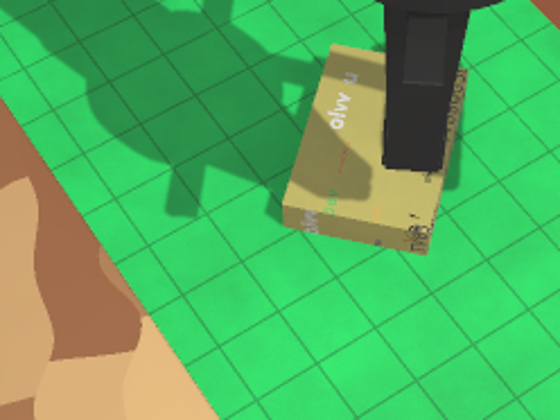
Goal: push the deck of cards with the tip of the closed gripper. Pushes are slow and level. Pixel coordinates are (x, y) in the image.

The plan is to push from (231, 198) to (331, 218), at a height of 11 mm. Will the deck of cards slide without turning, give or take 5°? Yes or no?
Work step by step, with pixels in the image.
In the image, it goes mostly right.
The center of mass is at (378, 146).
The push's line passes below the center of mass.
Pushing right, below the center of mass, turns it counterclockwise.
Answer: No
